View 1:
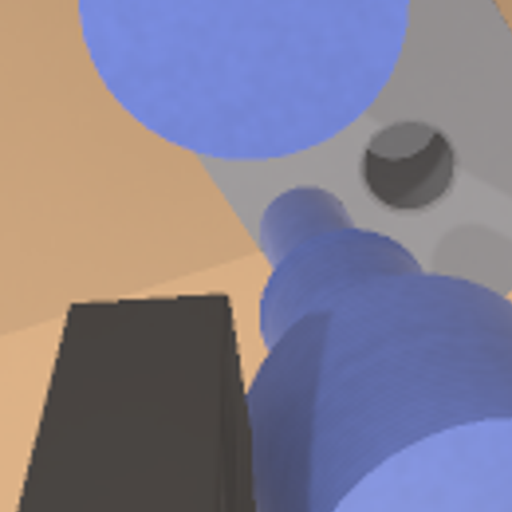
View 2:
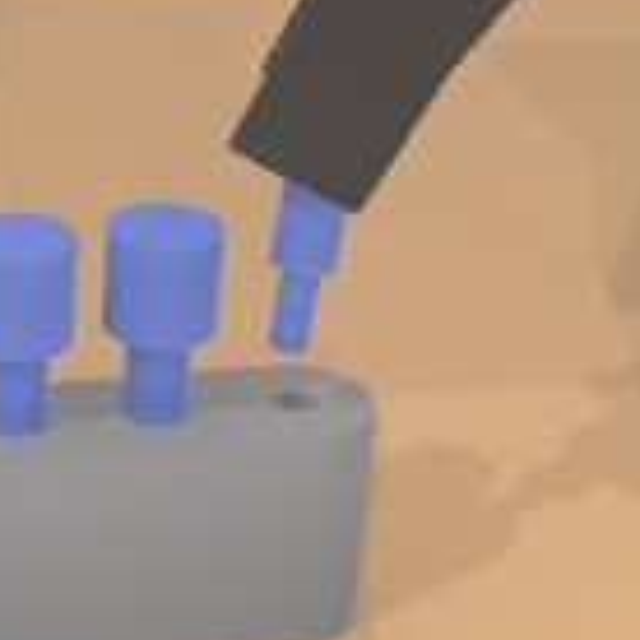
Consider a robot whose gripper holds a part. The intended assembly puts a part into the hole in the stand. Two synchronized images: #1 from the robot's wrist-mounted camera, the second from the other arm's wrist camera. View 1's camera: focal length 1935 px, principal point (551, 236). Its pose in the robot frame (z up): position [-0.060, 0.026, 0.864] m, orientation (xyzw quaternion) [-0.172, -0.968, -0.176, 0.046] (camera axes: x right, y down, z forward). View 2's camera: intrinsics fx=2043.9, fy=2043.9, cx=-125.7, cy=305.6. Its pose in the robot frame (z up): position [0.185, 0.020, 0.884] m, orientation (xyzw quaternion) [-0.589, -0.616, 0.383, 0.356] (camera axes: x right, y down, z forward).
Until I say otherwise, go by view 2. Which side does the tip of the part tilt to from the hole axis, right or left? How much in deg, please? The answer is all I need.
Left, 5°
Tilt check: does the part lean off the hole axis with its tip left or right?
Left
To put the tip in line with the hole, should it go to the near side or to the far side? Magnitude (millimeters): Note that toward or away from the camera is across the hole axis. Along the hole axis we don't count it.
Far side, 6.8 mm
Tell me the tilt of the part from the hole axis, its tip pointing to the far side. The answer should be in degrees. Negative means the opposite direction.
-8
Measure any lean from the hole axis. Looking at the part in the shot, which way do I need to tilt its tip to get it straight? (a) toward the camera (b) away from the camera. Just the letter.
b
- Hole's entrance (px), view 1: (409, 167)
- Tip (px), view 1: (303, 227)
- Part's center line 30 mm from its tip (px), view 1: (434, 485)
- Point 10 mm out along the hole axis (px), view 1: (423, 218)
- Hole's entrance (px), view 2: (293, 399)
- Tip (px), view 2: (287, 347)
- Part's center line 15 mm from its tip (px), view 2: (307, 236)
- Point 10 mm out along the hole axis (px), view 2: (299, 333)
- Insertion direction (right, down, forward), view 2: [0.01, 0.89, 0.45]
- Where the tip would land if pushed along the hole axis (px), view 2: (280, 423)
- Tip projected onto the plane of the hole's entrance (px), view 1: (298, 168)
